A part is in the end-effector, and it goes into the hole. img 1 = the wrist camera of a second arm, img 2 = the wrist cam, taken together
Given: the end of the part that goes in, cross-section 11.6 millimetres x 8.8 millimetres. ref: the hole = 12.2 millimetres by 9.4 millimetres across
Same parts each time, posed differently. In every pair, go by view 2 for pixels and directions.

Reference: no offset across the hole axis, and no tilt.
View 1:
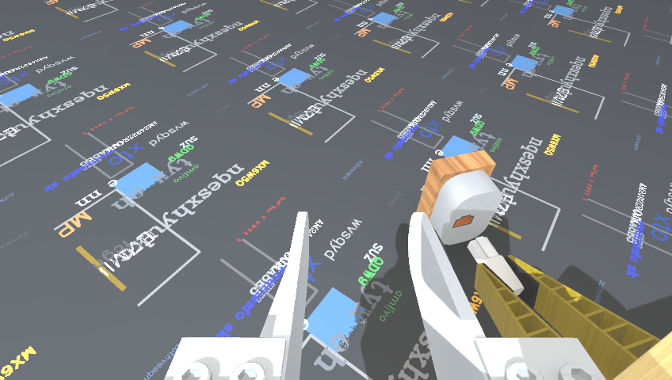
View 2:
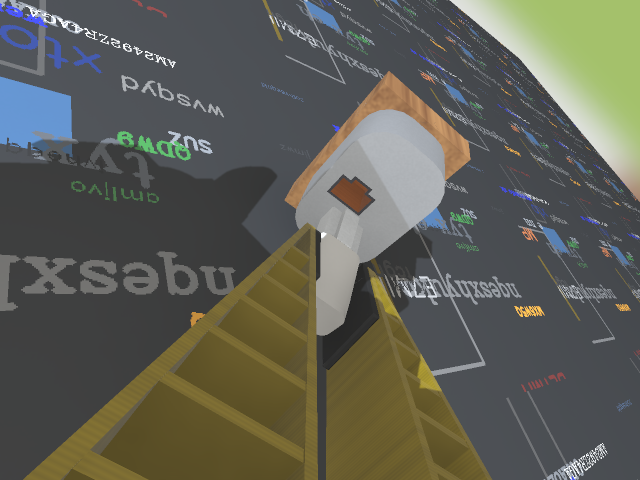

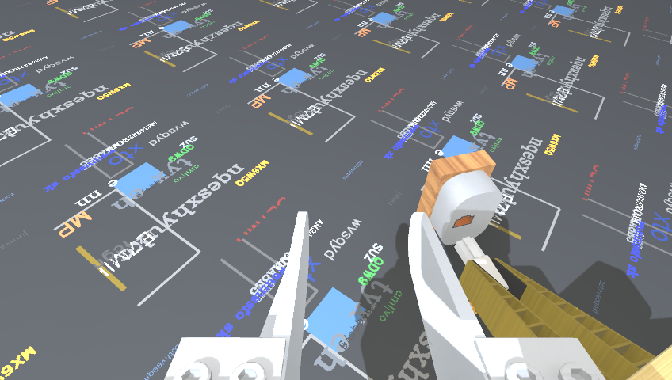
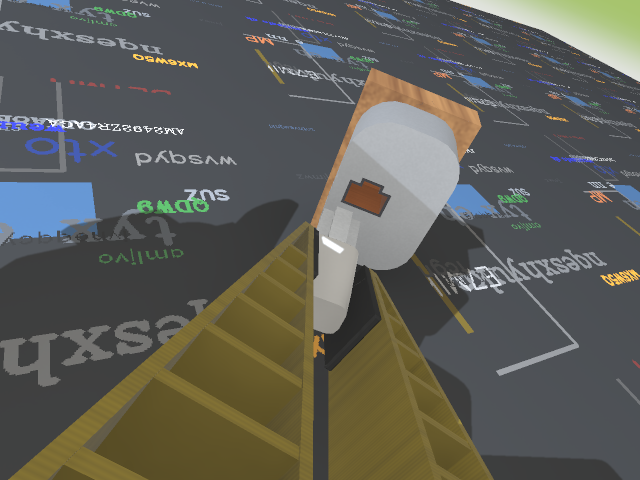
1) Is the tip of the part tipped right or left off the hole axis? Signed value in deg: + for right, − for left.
-1

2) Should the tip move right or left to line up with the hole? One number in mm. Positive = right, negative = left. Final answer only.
6.1

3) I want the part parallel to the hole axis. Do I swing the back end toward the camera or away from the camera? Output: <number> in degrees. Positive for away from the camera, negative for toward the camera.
-1

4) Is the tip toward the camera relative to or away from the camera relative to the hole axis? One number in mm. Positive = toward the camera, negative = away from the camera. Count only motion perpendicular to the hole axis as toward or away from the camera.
-3.3
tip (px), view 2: (339, 222)

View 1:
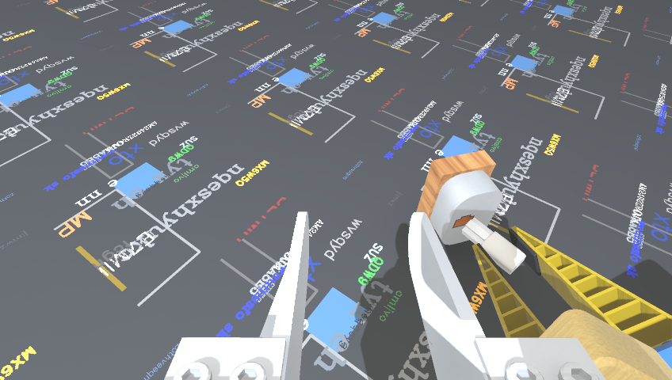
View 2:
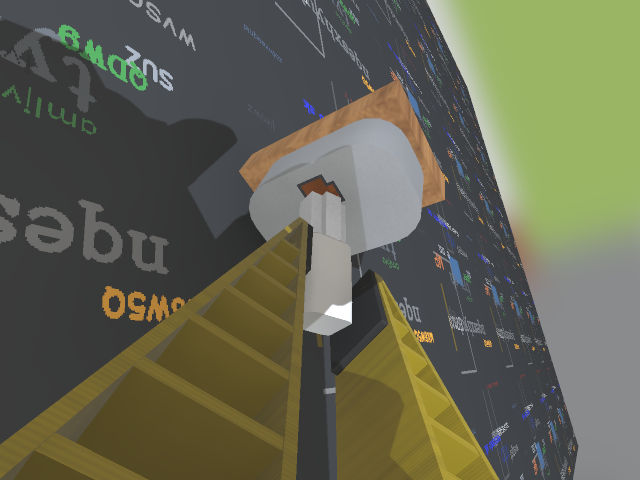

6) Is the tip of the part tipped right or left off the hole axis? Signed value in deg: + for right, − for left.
-17

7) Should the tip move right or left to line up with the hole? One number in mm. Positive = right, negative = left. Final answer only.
-1.2

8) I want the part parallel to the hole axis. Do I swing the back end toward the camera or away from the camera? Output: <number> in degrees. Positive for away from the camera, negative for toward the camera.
-14

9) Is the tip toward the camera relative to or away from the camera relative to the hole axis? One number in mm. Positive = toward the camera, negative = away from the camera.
1.5
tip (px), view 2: (322, 203)
